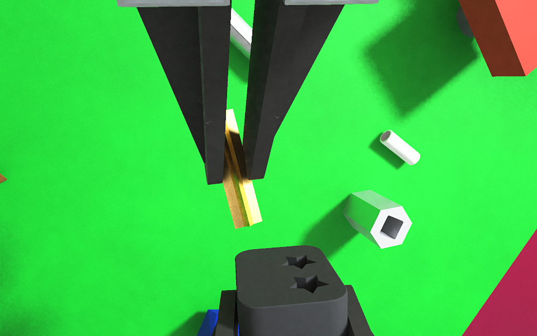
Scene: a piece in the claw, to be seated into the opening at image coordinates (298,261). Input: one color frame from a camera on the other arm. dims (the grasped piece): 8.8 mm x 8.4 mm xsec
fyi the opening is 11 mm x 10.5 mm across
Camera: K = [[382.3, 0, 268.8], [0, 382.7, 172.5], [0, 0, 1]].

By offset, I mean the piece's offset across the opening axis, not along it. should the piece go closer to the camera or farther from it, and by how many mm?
closer to the camera, 4 mm
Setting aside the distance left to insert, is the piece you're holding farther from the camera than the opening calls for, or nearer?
Farther
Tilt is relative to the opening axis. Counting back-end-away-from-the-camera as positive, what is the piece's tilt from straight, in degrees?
7 degrees
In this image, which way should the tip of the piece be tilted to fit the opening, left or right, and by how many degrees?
Left, 12 degrees
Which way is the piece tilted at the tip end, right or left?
Right
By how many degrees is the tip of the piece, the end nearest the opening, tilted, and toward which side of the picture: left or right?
12° to the right
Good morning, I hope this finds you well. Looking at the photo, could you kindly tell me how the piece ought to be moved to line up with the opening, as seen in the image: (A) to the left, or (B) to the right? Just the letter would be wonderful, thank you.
B
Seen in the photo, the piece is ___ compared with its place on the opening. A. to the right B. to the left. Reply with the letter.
B
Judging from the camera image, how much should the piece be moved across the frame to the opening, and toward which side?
15 mm toward the right
